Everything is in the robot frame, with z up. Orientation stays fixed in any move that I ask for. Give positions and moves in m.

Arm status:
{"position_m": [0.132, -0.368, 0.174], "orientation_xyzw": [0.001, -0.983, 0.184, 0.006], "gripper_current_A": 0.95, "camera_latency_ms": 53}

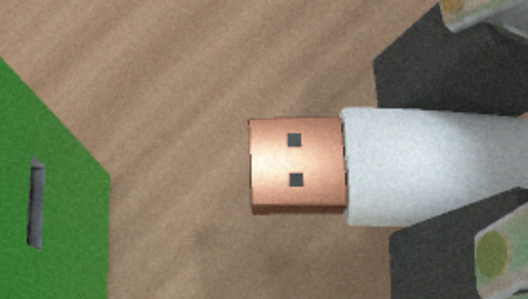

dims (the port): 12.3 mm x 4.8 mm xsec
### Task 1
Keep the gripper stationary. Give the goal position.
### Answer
[0.132, -0.368, 0.174]
